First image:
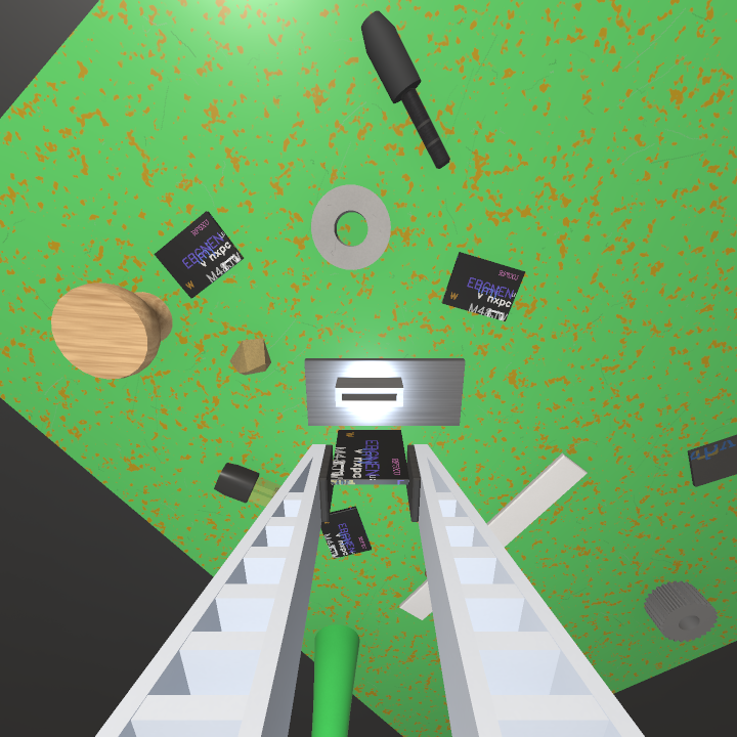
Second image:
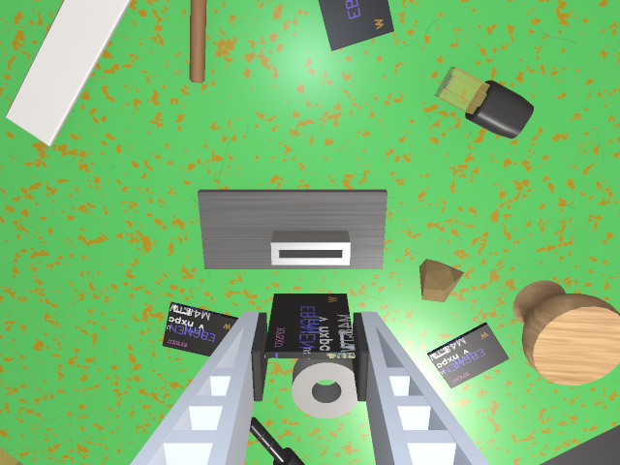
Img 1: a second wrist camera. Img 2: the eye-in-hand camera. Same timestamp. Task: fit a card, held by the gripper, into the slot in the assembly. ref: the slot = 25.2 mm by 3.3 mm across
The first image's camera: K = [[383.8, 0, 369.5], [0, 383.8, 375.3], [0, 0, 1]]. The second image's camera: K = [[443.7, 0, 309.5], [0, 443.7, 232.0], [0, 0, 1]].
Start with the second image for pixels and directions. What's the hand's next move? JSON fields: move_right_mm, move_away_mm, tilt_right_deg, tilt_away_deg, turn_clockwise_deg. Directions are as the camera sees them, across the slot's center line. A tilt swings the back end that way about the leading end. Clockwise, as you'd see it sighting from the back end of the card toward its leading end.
{"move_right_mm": 0.2, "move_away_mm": -0.2, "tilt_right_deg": 0, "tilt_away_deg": 0, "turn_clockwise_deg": 0}
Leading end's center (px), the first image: (369, 431)
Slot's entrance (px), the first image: (369, 397)
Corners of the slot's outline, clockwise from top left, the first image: (342, 394), (396, 394), (396, 400), (342, 400)
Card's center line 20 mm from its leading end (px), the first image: (369, 460)
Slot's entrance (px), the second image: (310, 254)
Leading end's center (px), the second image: (310, 296)
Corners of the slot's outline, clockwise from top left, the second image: (279, 250), (342, 250), (341, 257), (279, 257)
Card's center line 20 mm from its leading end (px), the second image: (310, 330)
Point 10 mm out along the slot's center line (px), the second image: (310, 264)
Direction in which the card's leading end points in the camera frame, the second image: [0.00, -0.36, 0.93]
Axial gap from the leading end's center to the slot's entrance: 33.8 mm
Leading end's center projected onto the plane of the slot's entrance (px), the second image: (310, 254)
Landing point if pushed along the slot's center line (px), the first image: (369, 397)
